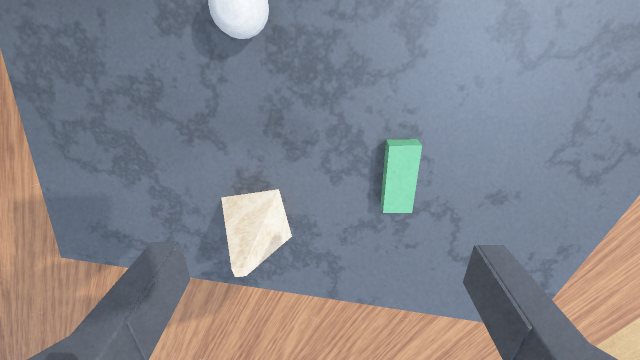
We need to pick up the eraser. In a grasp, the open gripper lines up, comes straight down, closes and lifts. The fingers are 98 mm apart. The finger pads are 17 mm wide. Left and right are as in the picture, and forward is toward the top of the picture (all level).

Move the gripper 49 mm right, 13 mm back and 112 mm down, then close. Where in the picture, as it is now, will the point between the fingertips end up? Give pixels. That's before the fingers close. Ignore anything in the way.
[396, 161]

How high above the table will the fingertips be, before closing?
6 mm

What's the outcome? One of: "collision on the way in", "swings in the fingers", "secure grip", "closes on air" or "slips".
secure grip

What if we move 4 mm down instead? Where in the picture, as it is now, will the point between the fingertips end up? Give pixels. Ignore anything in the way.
[325, 255]

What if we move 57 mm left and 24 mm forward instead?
[144, 203]

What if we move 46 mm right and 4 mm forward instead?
[460, 255]

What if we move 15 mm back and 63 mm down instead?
[325, 201]
